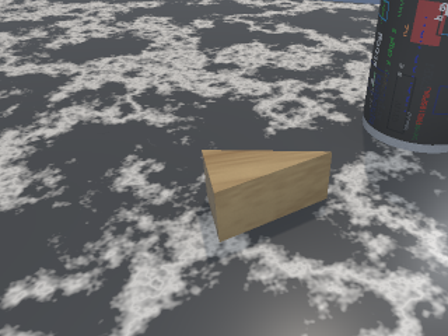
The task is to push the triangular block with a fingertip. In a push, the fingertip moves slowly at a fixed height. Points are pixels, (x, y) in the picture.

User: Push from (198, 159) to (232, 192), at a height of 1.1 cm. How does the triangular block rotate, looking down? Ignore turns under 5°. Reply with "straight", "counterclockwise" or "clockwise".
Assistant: counterclockwise
